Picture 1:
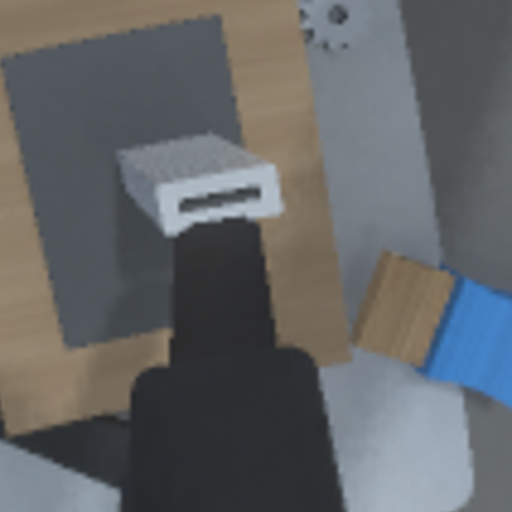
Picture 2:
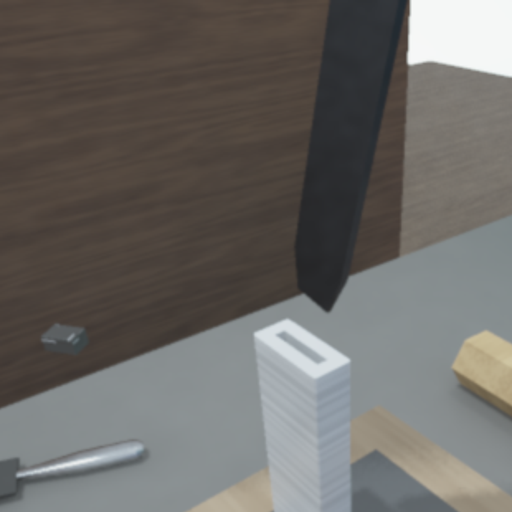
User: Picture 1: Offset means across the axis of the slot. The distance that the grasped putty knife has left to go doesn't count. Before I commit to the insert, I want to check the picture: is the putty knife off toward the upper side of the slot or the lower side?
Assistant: It's off toward the lower side in the picture.
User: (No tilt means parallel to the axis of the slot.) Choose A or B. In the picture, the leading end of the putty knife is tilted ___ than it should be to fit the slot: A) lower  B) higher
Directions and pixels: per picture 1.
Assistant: B
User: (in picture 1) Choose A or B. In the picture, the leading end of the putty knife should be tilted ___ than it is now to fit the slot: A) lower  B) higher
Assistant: A
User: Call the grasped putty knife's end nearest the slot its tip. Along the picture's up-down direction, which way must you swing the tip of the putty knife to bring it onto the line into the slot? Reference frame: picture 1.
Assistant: Downward
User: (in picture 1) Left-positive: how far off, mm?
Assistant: 2.4 mm
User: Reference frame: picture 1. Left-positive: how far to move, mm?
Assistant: -2.4 mm
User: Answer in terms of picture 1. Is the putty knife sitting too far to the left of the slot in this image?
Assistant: Yes
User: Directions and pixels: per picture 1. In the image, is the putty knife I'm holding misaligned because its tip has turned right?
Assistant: Yes
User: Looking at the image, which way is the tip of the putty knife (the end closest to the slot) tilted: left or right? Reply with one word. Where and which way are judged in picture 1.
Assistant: right
